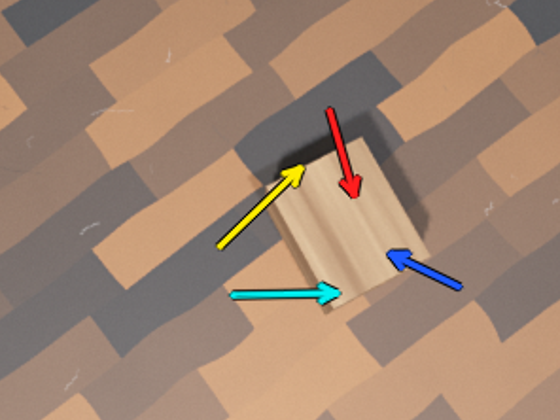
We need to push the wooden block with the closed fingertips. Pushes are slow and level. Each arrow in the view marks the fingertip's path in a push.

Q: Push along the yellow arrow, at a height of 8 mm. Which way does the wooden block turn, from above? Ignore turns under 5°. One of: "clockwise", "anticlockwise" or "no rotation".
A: clockwise
